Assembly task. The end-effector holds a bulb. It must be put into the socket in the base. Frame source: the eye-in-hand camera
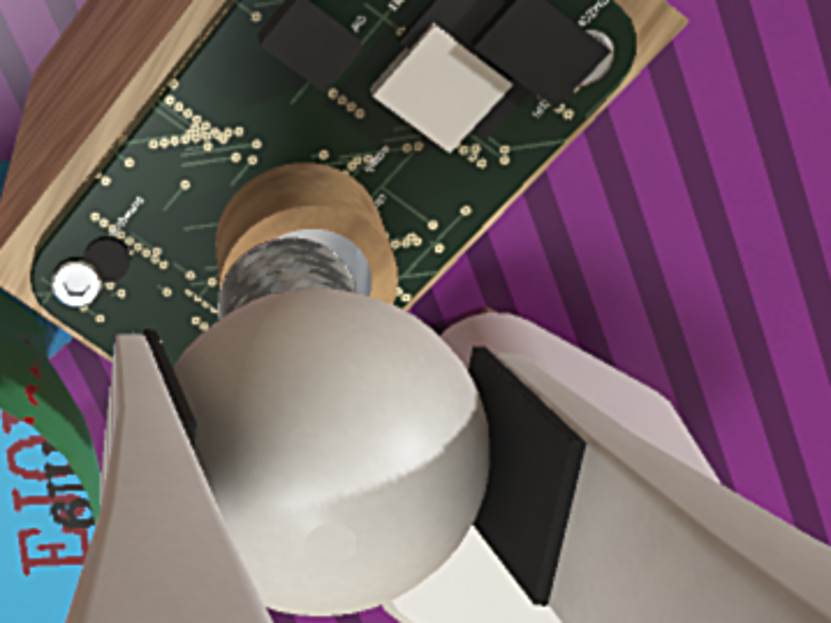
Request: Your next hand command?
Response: Tilt the bulb's rear end 2° toward the viewer, pivoting on its leading end. Move the bulb 2.1 mm to the right and 8.2 mm away from the viewer. Then slide it straight in.
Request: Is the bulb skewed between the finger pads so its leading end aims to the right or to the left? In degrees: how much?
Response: Right, 6°
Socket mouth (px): (307, 286)
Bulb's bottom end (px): (285, 296)
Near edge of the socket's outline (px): (296, 230)
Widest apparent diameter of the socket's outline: 128 px
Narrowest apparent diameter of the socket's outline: 112 px
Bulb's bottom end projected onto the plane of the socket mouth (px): (271, 217)
